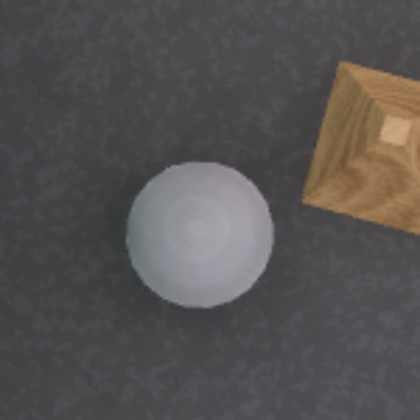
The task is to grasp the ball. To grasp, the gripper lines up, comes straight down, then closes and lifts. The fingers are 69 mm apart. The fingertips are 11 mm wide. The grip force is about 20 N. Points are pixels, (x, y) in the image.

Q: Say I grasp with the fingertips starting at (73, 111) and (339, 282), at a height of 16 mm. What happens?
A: It's held firmly, and lifts cleanly.
